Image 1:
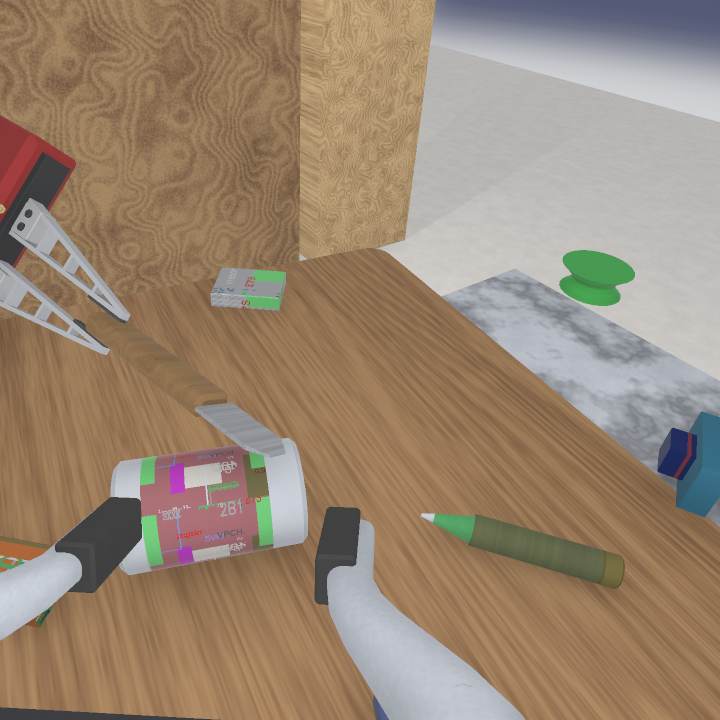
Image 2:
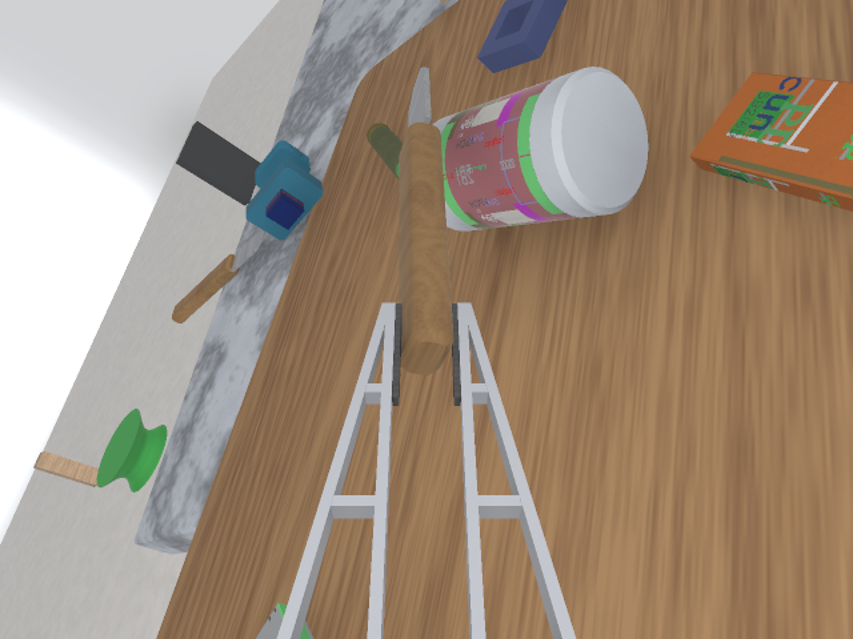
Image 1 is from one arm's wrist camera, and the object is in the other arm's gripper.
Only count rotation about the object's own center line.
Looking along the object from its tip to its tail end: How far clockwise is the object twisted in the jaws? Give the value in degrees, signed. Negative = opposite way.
-17
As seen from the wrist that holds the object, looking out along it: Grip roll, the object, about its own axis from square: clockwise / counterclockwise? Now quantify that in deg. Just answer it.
Clockwise, 17 degrees
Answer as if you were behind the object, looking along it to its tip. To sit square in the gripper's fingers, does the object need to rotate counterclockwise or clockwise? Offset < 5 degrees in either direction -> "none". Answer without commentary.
Counterclockwise
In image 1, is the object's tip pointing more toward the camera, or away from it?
Toward
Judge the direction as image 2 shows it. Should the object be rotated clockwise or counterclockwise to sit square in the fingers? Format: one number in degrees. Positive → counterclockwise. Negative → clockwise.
17
